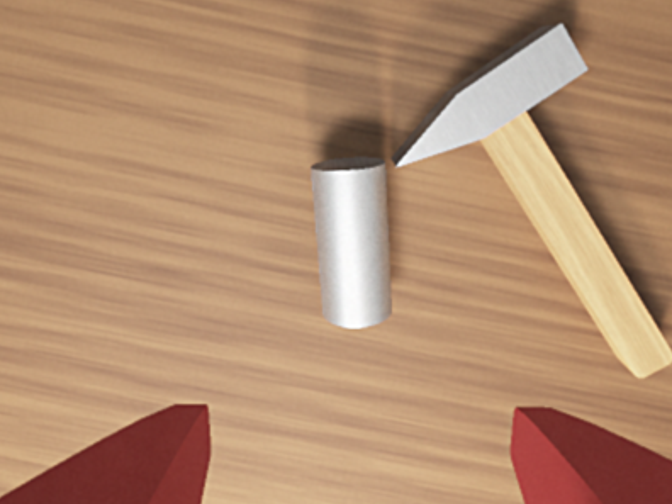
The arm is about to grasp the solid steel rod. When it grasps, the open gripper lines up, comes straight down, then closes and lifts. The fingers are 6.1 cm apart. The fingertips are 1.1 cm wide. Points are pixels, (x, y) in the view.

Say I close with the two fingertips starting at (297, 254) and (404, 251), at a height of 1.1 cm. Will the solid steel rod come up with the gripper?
Yes
